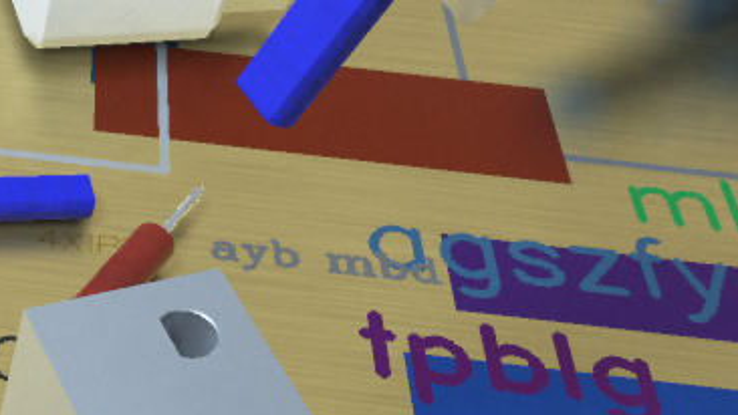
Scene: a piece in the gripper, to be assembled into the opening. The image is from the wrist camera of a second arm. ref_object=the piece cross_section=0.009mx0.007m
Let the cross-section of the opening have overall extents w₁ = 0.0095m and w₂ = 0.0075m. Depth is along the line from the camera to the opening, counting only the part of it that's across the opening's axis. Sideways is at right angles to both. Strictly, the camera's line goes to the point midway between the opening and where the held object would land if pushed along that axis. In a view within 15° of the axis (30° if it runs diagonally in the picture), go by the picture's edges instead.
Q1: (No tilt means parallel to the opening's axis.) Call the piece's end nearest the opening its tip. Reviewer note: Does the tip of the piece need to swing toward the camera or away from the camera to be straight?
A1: The tip needs to swing 13° away from the camera.

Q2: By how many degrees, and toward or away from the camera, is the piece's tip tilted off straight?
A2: 13 degrees, toward the camera.

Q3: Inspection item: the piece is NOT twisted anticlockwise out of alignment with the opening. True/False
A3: False

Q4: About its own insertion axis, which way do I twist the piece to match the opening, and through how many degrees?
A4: Clockwise, through 7 degrees.

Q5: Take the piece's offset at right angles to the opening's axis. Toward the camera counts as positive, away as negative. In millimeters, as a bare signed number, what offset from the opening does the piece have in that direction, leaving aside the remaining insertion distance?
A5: -2.0

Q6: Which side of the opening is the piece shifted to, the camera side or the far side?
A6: The far side, 2.0 mm.
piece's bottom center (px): (263, 104)
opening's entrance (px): (187, 333)
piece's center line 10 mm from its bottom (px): (318, 33)

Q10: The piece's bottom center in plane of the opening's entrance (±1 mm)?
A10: no
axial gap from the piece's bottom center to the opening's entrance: 38.9 mm
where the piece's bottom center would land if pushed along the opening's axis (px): (178, 319)
